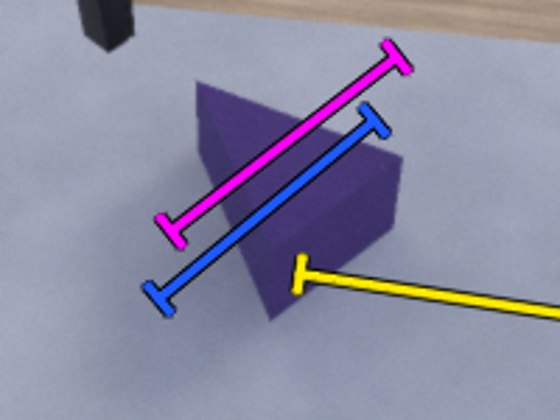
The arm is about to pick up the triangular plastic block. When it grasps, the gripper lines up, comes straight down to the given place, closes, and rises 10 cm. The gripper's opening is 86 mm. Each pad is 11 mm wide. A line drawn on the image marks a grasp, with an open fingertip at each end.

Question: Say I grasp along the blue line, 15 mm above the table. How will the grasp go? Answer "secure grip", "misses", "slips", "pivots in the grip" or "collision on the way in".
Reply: secure grip
